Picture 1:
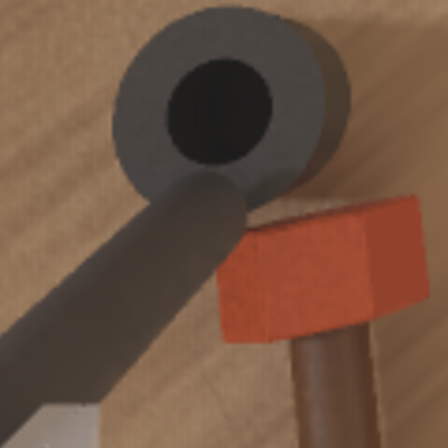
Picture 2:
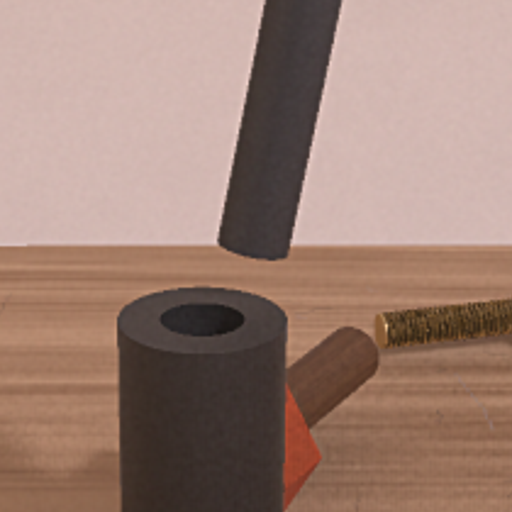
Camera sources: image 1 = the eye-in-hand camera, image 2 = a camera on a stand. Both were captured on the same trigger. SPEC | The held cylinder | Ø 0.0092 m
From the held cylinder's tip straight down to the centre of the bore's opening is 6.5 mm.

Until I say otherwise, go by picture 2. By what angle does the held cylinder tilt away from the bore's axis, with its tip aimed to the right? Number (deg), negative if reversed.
-11

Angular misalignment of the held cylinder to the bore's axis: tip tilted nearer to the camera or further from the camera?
nearer

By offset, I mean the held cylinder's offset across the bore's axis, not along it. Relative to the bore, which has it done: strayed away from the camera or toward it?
away

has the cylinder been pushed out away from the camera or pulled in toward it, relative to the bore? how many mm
pushed out away from the camera, 8 mm

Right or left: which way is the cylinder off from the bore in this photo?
It's off to the right.

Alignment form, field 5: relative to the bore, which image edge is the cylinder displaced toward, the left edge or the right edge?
Right edge
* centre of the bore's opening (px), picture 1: [219, 111]
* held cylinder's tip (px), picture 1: [200, 218]
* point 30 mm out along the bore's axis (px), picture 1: [175, 116]
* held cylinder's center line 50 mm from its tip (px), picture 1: [30, 390]
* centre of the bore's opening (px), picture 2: [202, 319]
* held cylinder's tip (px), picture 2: [252, 247]
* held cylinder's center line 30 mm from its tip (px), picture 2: [301, 13]
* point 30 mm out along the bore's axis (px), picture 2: [202, 85]
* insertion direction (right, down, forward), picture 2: [0.00, 0.87, 0.49]
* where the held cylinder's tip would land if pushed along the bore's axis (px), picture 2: [252, 295]
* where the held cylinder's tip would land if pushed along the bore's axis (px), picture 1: [209, 214]

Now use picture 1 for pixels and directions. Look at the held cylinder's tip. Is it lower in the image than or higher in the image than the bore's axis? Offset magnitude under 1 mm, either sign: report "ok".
lower
